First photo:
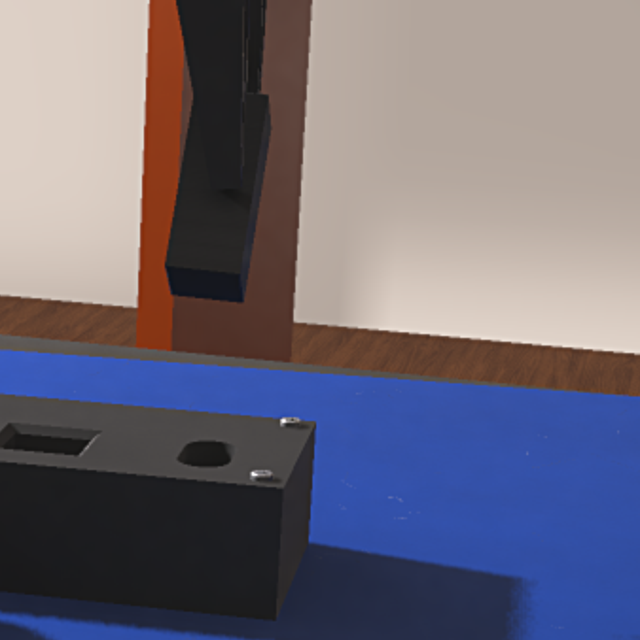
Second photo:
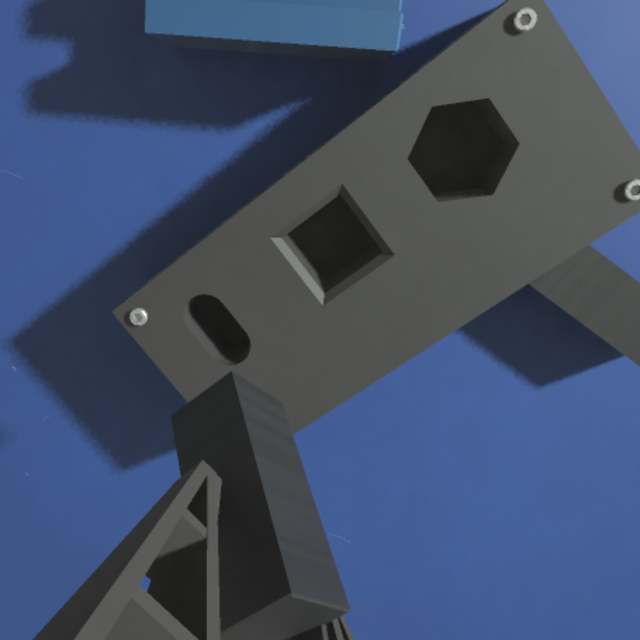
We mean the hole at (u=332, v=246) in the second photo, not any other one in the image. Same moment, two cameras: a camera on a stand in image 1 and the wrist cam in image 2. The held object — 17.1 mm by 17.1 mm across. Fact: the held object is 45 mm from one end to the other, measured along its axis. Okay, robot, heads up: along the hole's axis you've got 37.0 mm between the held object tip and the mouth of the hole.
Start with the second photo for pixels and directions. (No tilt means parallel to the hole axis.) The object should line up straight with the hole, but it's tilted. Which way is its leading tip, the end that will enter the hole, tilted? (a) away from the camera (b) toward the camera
b

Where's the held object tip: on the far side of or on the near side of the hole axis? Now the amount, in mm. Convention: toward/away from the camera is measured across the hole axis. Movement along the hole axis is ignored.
32.0 mm to the far side

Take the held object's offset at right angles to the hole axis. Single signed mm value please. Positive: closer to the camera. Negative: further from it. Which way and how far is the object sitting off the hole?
-32.0

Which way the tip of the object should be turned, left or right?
It should be turned to the right.

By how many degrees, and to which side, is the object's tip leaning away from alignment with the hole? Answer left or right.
24 degrees, left

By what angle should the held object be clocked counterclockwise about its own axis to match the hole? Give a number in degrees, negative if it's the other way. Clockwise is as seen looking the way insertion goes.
-3

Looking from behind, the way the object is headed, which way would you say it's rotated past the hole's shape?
Counterclockwise.
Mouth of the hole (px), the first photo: [44, 438]
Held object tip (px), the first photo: [204, 285]
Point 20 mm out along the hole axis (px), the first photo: [46, 354]
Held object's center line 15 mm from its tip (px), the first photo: [214, 225]
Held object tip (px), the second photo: [226, 407]
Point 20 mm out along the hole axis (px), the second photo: [332, 263]
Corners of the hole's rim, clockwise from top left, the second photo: [281, 239], [340, 194], [383, 253], [324, 295]
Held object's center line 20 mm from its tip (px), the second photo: [247, 489]
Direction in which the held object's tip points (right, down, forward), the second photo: [-0.23, -0.67, 0.70]
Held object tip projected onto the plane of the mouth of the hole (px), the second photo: [248, 347]
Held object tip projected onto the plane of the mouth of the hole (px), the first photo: [197, 442]

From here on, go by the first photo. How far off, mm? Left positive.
-35.3 mm
